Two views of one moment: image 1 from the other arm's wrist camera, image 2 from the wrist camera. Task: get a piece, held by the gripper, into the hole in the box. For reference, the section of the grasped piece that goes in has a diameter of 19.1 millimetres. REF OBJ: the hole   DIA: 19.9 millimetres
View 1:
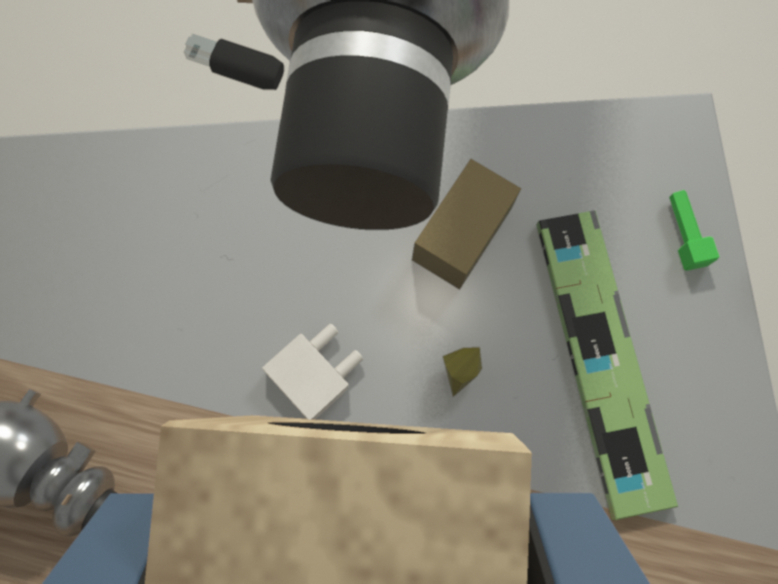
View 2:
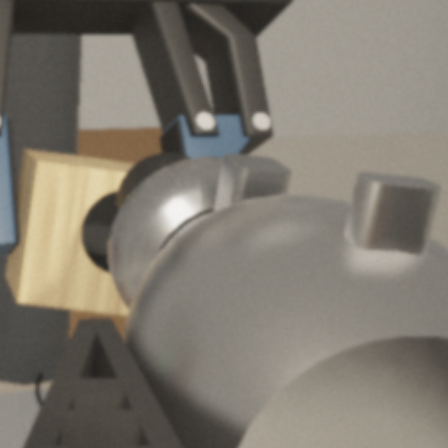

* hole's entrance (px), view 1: (347,427)
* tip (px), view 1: (353,200)
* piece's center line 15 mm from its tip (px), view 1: (369,83)
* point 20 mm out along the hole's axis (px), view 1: (358,269)
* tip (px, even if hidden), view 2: (164,198)
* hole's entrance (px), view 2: (123,232)
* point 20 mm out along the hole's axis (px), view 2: (150,255)
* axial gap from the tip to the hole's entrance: 25.8 mm
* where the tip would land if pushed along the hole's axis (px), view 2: (127,177)
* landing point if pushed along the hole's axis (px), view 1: (336,432)
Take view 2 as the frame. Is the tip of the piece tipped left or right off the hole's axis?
right
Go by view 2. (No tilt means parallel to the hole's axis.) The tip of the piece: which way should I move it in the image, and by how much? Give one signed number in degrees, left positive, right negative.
3°
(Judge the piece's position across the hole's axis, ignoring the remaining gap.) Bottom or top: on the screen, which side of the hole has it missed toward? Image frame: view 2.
top
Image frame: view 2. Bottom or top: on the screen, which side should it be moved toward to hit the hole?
bottom
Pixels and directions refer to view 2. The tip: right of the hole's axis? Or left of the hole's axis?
right
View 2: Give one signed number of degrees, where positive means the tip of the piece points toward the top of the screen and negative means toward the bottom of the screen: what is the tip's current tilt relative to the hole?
9
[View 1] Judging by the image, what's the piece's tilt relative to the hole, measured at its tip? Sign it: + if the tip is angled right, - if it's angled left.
-3°
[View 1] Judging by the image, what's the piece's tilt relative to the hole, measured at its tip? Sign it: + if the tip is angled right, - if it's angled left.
-3°
